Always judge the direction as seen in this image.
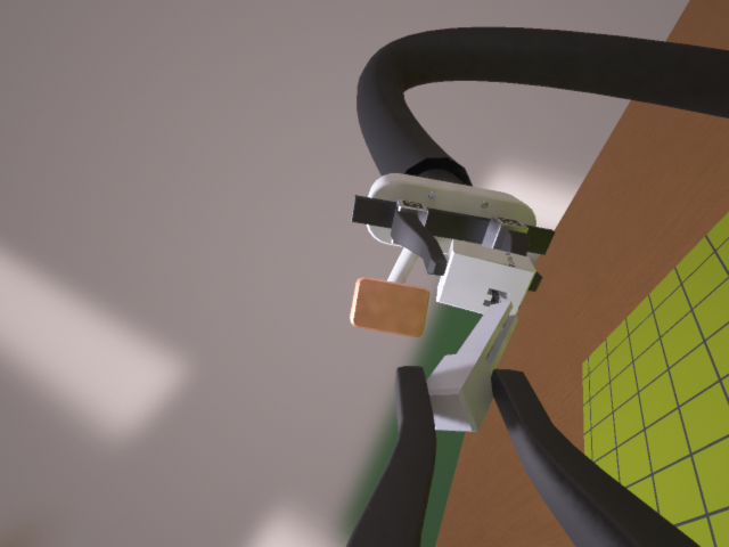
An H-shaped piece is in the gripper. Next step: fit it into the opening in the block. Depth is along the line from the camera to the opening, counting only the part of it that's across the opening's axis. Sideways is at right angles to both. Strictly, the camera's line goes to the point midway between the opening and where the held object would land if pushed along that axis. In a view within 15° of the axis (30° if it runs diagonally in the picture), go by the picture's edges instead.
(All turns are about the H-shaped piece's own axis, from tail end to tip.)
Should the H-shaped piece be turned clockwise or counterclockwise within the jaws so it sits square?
Clockwise
